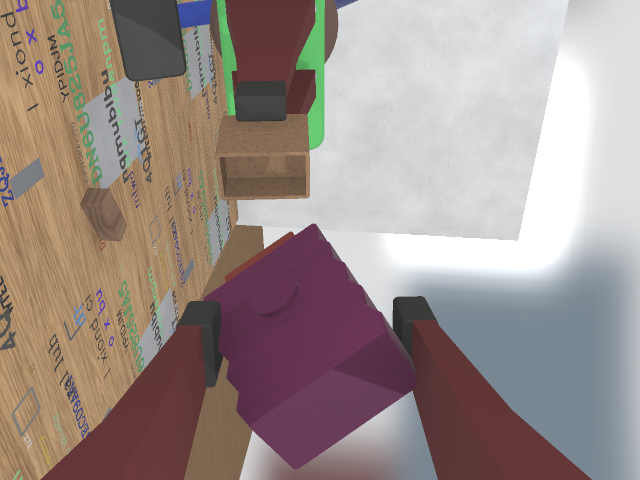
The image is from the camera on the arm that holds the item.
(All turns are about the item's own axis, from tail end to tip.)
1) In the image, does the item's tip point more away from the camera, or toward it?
Away
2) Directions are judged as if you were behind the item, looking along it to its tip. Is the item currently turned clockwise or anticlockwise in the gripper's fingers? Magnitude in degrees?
29° anticlockwise
